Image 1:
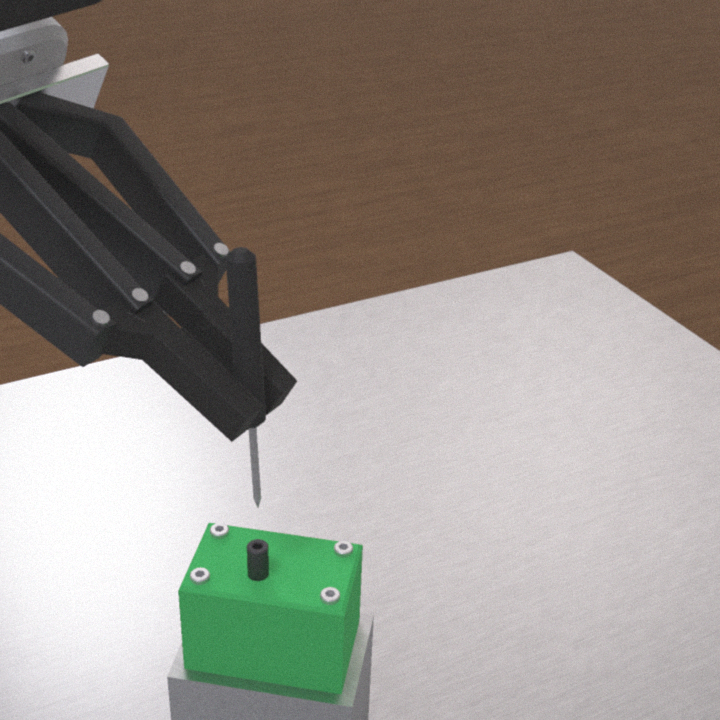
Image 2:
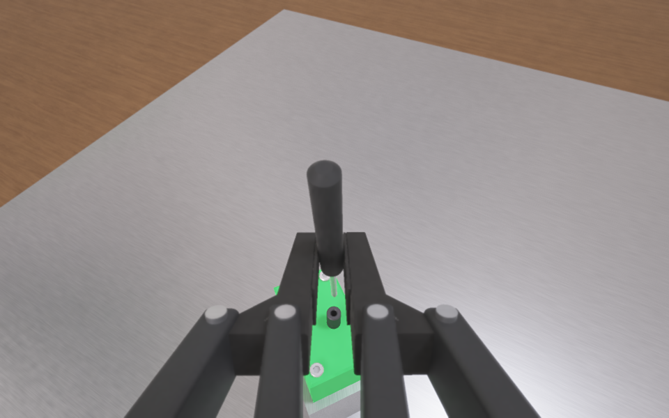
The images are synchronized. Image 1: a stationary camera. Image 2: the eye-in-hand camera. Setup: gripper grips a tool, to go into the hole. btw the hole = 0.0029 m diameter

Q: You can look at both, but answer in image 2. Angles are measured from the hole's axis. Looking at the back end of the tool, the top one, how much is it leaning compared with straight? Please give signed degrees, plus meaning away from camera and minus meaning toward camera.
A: -4°
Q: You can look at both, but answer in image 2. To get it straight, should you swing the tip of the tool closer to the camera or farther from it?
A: closer
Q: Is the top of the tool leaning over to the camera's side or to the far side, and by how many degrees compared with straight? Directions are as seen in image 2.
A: To the camera's side, 4 degrees.
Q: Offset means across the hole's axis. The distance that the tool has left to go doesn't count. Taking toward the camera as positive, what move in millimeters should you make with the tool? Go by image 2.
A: 0.7 mm
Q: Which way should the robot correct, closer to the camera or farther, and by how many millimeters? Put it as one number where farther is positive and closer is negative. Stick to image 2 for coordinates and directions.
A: -0.7 mm
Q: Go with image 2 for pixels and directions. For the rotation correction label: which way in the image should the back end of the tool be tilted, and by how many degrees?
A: Right, 2°
